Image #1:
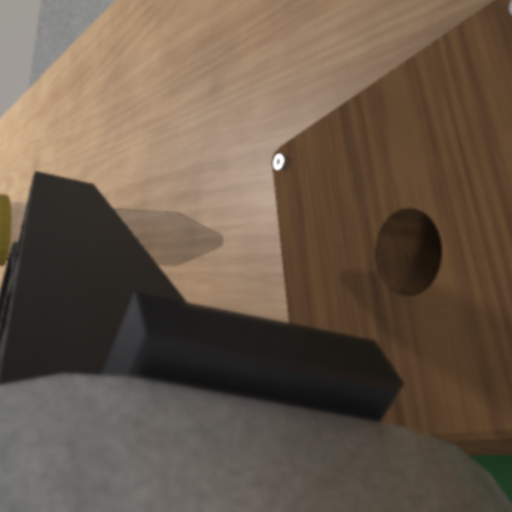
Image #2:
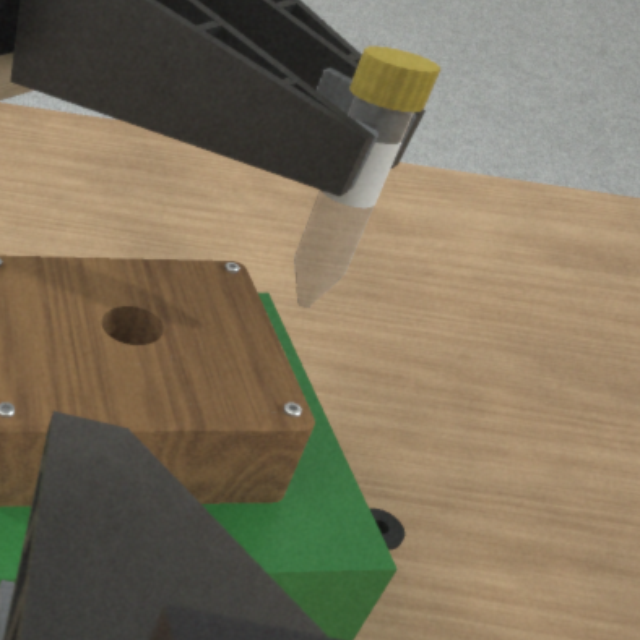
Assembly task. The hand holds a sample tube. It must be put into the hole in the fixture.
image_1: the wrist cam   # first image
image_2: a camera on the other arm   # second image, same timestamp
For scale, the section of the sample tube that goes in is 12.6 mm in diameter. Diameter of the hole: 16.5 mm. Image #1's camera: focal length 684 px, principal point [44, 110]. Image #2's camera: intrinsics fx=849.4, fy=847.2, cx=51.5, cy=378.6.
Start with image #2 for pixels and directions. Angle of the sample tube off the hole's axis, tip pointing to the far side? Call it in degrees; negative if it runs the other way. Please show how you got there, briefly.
If it were straight, the sample tube would be seen about 57° from end-on
It's seen about 63° from end-on
Its rear end leans 63 - 57 = 6° to the far side, so its tip points to the near side
Answer: -6

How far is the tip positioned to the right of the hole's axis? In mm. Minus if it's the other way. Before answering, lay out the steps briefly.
Tip at [303, 304], hole at [132, 325]
Gap along the axis ≈ 16.2 mm
Pushed straight in, it lands at [285, 353]
Its miss has a component of 155.4 px right
Scale that way ≈ 3.87 px/mm
Offset = 155.4 / 3.87 = 40.2 mm
Answer: 40.2

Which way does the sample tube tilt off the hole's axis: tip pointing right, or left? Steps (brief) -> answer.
Tip at [303, 304]
50 mm back along its center line: [383, 106]
If it were straight, that would be at [373, 113]
The difference has a component of 9.6 px right
At about 4.93 px/mm, that's 9.6 / 4.93 = 1.9 mm
Its rear end leans asin(1.9 / 50) = 2° that way, so its tip points left
Answer: Left

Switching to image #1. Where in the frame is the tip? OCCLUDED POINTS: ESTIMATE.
[220, 240]

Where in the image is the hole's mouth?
[406, 251]

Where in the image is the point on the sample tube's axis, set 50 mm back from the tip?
[13, 230]

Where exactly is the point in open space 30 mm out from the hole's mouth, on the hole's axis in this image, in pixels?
[266, 226]

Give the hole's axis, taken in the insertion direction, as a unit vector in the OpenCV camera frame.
[0.95, 0.19, 0.23]

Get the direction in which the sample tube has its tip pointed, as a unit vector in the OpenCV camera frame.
[0.98, 0.08, 0.20]

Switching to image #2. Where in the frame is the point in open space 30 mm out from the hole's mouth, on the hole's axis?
[151, 228]

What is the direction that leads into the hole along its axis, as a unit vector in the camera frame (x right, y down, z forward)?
[-0.09, 0.74, 0.67]

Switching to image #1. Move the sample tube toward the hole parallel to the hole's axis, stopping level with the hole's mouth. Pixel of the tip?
[279, 250]
